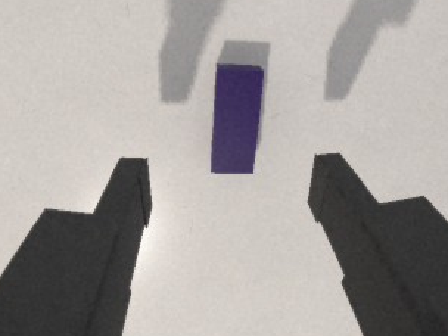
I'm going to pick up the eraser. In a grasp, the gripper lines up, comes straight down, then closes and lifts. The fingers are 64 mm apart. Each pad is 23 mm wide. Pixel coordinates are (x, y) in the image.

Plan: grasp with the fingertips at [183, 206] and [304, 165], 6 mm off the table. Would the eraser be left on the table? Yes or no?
Yes
